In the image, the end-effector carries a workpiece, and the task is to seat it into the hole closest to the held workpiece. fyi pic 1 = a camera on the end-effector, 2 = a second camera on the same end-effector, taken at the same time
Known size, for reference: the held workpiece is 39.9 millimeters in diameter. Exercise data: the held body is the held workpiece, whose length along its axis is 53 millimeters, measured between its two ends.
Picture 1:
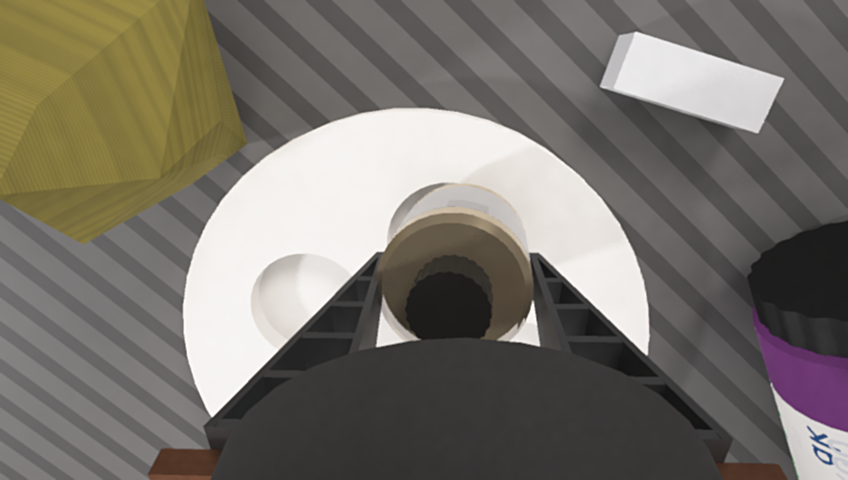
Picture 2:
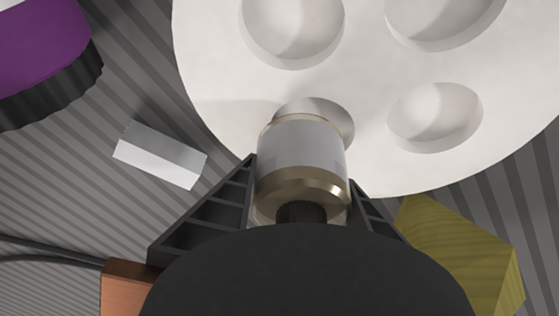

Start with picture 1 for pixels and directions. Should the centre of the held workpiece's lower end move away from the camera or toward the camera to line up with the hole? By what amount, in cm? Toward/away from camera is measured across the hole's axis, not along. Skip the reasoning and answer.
0.19 cm away
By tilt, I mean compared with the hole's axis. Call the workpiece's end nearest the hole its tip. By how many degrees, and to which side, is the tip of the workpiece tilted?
5° to the right
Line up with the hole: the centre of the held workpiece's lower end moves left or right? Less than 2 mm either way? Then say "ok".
left
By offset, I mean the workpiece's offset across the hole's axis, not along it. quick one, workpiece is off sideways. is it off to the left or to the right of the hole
to the right
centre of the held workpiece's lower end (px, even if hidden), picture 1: (463, 244)
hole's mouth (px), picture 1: (447, 242)
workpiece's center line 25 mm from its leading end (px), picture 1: (457, 271)
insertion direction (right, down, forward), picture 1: [0.05, -0.30, 0.95]
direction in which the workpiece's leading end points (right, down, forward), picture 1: [0.14, -0.29, 0.95]
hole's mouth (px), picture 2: (311, 132)
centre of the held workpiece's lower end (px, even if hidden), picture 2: (299, 143)
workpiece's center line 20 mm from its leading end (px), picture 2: (300, 175)
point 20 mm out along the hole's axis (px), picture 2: (309, 161)
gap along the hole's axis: 0.77 cm
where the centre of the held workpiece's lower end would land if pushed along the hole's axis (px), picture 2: (300, 132)
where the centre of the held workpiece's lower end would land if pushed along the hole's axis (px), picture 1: (462, 237)
